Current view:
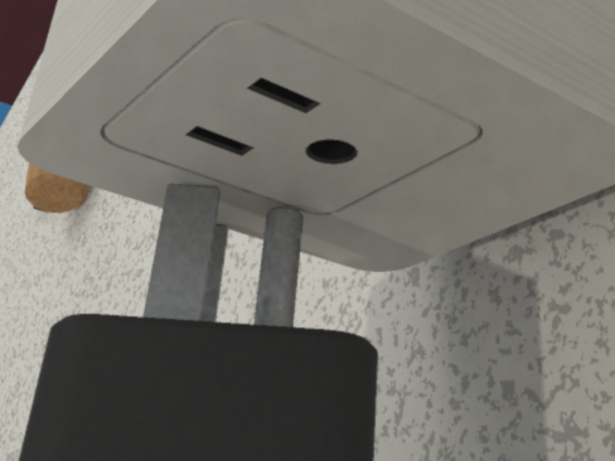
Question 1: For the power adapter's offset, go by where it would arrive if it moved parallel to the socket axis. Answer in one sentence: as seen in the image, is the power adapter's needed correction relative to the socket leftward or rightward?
Its needed correction is rightward.
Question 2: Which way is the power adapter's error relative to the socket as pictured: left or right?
Left
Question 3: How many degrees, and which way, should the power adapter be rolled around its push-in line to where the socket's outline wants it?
36° clockwise.
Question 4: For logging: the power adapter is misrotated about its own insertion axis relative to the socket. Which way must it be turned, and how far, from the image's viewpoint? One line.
clockwise 36 degrees
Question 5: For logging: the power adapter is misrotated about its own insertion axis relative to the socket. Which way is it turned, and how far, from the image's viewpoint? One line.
counterclockwise 36 degrees
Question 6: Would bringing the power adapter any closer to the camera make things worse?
No
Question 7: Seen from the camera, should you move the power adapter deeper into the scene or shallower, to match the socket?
Shallower
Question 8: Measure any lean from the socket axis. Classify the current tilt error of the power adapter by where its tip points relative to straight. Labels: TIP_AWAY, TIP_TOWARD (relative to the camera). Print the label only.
TIP_TOWARD
